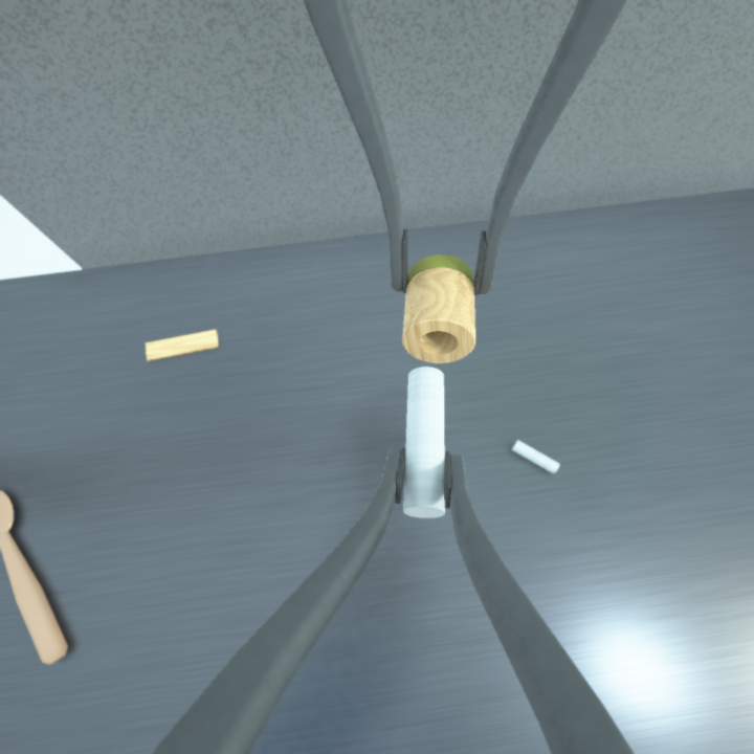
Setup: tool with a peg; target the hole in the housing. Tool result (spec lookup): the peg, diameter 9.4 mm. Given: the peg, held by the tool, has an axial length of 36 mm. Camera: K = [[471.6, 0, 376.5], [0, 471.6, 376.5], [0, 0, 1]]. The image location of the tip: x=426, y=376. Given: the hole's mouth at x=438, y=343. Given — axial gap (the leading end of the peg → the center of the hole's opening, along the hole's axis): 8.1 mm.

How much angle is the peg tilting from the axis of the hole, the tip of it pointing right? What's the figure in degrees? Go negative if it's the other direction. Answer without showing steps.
-1
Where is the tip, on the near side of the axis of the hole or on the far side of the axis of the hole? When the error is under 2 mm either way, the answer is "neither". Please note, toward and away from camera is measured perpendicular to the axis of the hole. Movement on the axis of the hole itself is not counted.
Far side
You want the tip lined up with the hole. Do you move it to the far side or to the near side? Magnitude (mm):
Near side, 4 mm
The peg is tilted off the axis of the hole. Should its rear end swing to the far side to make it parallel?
No
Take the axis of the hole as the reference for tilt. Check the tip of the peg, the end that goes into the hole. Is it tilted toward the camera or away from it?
Toward the camera
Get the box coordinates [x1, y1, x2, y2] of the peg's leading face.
[408, 367, 443, 385]
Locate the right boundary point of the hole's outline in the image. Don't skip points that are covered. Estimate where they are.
x=458, y=343
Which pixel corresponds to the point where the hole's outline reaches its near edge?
x=439, y=331
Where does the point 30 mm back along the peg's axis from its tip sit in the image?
x=424, y=485
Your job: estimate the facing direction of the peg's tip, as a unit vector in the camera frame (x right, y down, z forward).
[0.07, -0.85, 0.52]
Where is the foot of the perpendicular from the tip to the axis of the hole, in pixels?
x=437, y=368
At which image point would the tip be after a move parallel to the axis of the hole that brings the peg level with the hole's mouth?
x=427, y=352
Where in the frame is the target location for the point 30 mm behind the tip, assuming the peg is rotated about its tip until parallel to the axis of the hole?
x=421, y=483
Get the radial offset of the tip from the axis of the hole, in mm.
5 mm
